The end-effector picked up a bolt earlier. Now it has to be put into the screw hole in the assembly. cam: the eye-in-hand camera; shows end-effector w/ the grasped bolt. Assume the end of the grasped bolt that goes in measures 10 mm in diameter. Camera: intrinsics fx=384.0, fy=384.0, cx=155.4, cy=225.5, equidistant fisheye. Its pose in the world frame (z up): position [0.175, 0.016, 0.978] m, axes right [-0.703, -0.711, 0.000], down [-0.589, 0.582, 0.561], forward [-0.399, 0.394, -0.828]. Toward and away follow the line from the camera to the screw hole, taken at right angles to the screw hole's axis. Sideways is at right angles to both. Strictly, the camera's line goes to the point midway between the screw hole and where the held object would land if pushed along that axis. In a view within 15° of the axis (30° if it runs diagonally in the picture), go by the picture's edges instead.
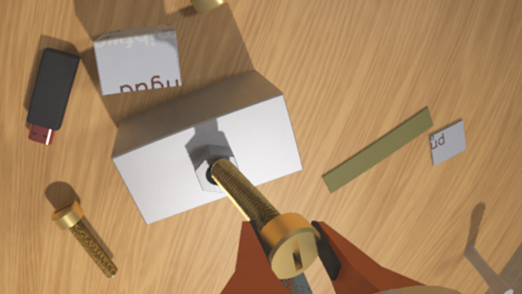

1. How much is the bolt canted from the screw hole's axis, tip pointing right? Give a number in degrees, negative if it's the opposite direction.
-13
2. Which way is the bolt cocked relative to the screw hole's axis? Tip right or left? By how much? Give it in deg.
13° left
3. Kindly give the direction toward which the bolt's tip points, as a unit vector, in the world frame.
[0.18, 0.17, -0.97]
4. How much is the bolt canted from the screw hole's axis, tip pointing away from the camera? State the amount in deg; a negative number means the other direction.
-6
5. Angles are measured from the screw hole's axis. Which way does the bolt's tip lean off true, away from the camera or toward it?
Toward
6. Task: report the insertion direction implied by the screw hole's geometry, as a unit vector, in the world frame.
[0.00, 0.00, -1.00]
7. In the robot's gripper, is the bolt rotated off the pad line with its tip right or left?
Left
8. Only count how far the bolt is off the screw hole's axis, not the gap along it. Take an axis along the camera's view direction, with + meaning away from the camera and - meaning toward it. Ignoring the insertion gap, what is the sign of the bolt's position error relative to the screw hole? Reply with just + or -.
-
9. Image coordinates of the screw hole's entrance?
(218, 174)
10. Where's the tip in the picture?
(221, 169)
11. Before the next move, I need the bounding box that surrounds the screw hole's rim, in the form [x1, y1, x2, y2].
[205, 162, 231, 185]
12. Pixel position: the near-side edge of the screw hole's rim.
(214, 162)
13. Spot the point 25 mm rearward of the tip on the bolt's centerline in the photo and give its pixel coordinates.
(249, 200)
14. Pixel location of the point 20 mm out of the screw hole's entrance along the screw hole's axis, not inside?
(225, 198)
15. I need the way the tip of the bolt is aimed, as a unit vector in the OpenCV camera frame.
[-0.25, -0.55, 0.80]
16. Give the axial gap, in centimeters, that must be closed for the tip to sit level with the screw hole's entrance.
0.3 cm
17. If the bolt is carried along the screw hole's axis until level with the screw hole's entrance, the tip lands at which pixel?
(220, 165)
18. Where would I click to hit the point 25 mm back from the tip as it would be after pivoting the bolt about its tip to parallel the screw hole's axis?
(232, 200)
